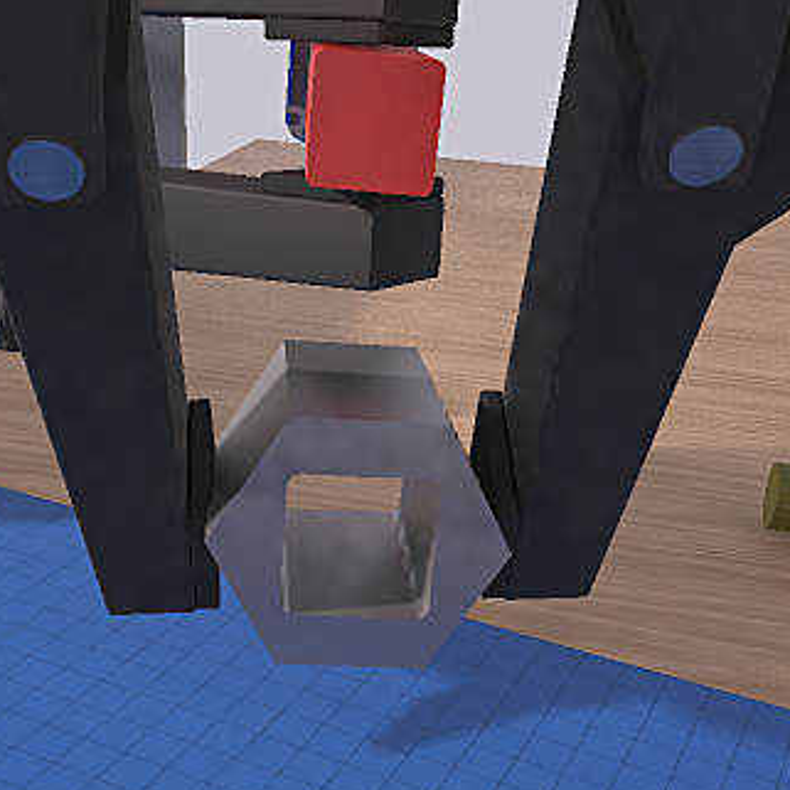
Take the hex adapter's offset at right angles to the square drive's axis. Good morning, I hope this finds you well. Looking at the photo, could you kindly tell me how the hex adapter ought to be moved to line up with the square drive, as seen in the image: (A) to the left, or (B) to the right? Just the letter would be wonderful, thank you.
B
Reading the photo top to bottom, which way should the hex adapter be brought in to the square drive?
Toward the top
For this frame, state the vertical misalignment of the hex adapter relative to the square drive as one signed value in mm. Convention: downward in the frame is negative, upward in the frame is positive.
-32 mm
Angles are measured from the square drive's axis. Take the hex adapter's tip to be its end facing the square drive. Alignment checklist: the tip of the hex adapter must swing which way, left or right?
right
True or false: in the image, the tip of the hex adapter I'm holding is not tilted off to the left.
False
